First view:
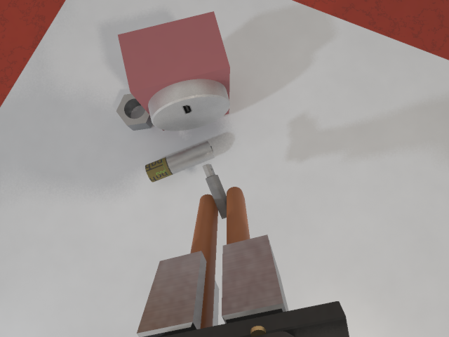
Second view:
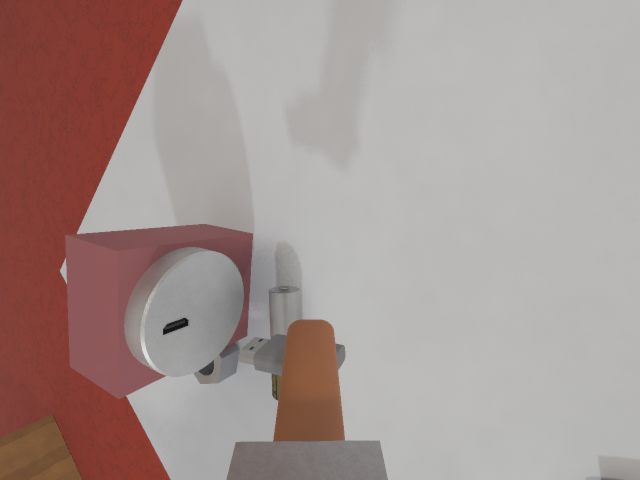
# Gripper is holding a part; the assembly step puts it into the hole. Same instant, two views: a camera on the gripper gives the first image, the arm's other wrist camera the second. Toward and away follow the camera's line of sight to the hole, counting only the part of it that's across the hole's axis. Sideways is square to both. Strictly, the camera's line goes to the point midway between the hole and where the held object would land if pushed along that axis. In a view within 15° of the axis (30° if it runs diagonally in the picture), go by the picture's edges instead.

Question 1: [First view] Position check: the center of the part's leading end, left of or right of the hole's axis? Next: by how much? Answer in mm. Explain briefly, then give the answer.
Tip at [207, 165], hole at [187, 109]
Gap along the axis ≈ 45.6 mm
Pushed straight in, it lands at [192, 107]
Its miss has a component of 5.1 px right
Scale that way ≈ 1.32 px/mm
Offset = 5.1 / 1.32 = 3.9 mm
Answer: right, 3.9 mm
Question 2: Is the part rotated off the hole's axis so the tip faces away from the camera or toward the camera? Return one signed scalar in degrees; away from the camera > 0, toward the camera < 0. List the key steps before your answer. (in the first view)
If it were straight, the part would be seen about 80° from end-on
It's seen about 84° from end-on
Its rear end leans 84 - 80 = 4° away from the camera, so its tip points toward the camera
Answer: -4
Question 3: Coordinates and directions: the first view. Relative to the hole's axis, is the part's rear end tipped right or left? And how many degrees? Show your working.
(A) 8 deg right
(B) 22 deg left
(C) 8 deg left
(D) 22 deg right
Tip at [207, 165]
30 mm back along its center line: [222, 203]
If it were straight, that would be at [217, 205]
The difference has a component of 5.8 px right
At about 1.39 px/mm, that's 5.8 / 1.39 = 4.2 mm
Its rear end leans asin(4.2 / 30) = 8° that way, so its tip points left
Answer: A
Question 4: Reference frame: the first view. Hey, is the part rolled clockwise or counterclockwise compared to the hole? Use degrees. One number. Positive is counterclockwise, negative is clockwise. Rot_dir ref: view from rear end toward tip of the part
9
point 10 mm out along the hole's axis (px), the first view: [190, 121]
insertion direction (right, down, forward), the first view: [-0.25, -0.96, 0.15]
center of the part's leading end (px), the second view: [248, 347]
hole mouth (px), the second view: [176, 325]
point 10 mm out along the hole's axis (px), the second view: [190, 331]
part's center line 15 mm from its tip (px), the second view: [279, 353]
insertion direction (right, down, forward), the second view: [-0.86, -0.16, 0.49]
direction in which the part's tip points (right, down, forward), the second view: [-0.90, -0.02, 0.44]
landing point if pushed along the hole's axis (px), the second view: [176, 317]
